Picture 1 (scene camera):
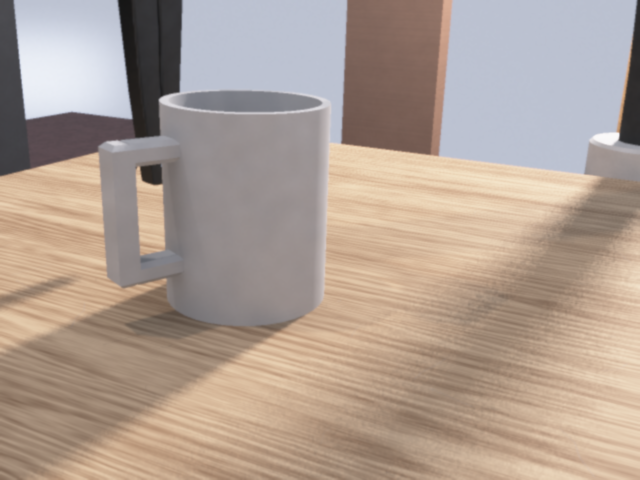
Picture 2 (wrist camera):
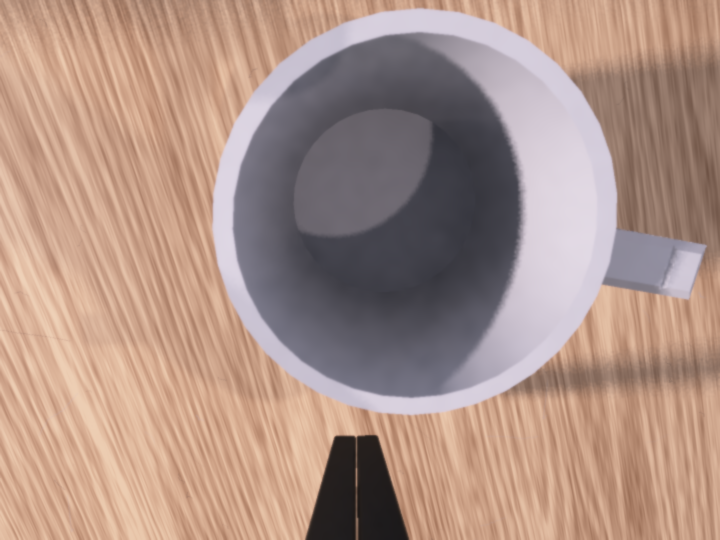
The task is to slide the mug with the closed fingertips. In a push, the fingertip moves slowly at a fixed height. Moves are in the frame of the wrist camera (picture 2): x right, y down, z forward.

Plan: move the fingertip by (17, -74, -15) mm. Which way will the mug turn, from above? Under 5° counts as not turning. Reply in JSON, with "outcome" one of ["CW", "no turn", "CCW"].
{"outcome": "no turn"}

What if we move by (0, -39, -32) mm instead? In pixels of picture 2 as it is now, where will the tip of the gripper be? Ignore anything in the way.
(355, 338)

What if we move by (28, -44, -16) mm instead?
(455, 313)

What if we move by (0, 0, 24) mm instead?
(356, 422)

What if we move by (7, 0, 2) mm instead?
(377, 445)
